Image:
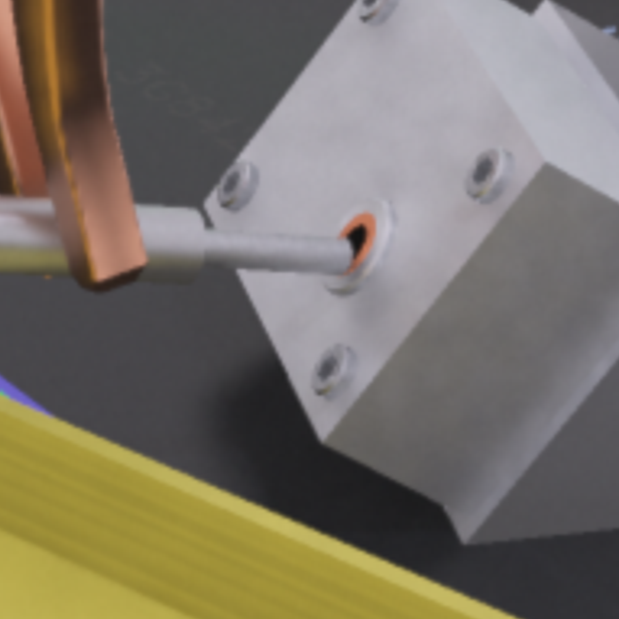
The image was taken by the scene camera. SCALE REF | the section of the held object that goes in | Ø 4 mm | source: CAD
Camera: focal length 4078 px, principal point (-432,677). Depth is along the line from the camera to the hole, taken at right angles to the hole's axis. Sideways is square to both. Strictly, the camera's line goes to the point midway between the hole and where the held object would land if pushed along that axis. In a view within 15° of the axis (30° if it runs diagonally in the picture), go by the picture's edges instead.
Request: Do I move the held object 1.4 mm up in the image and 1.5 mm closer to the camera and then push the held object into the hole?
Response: No. That move goes the wrong way. Tilt the held object's rear end 22 degrees up in the image, pivoting on its leading end. Move the held object 1.4 mm up in the image and 1.5 mm farther from the camera. Then guide it straight in.
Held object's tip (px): (347,257)
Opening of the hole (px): (353,244)
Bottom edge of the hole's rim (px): (342,263)
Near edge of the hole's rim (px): (362,249)
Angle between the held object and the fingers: 68 degrees
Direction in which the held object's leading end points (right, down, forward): [0.96, 0.03, 0.26]
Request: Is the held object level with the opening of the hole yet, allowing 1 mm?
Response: Yes
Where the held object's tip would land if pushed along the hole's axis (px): (352,259)
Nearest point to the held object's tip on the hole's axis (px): (348,241)
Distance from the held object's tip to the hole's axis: 2.1 mm
